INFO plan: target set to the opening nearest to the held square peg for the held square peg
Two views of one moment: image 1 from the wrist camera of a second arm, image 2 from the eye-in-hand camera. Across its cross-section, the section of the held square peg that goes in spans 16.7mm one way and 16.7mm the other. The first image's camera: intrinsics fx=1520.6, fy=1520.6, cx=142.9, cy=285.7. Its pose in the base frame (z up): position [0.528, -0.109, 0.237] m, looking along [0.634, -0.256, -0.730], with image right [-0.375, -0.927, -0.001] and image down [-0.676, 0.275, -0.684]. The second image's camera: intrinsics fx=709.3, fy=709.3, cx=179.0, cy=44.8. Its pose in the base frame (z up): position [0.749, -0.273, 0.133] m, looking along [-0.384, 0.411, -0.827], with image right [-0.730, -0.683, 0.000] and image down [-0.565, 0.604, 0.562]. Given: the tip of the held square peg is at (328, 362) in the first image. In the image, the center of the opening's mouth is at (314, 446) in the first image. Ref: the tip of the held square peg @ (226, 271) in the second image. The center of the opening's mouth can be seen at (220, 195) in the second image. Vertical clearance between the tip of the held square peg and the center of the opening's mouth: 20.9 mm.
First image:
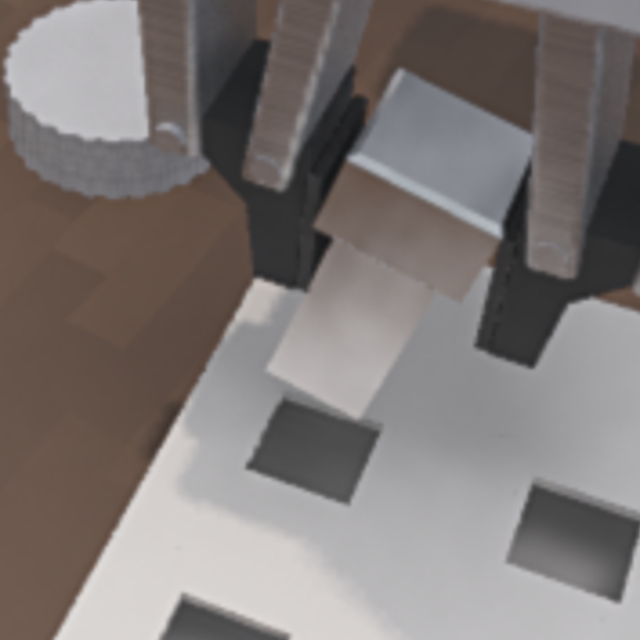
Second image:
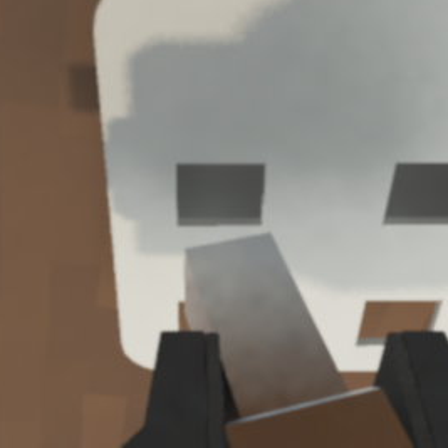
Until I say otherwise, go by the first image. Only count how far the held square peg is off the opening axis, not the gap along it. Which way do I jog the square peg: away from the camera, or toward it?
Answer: toward
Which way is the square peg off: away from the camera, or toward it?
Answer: away
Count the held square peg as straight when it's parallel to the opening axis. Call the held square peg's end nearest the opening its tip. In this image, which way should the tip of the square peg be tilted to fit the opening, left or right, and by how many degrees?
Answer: Right, 15 degrees
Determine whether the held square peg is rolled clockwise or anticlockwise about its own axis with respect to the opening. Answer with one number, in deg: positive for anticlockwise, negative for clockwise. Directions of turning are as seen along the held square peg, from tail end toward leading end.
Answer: 0
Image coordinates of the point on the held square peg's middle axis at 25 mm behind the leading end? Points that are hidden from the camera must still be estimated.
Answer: (383, 264)
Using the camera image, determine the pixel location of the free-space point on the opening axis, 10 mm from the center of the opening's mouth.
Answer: (319, 410)
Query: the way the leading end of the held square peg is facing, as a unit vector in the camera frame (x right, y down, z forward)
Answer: [-0.25, 0.63, 0.73]
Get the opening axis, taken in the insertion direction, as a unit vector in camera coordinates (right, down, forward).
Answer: [0.00, 0.68, 0.73]
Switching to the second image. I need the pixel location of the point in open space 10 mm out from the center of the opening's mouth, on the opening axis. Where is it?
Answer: (222, 232)
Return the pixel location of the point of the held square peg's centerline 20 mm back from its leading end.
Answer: (261, 361)
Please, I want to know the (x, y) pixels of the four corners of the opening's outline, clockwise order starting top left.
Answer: (175, 163), (267, 163), (262, 225), (176, 226)
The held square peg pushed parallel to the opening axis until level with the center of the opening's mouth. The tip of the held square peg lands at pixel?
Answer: (220, 190)
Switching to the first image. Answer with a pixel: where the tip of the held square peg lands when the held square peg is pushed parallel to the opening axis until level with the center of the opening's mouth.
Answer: (318, 439)
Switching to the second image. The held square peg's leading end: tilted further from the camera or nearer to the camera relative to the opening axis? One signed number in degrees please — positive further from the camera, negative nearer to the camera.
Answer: 3
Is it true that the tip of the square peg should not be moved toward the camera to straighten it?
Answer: No
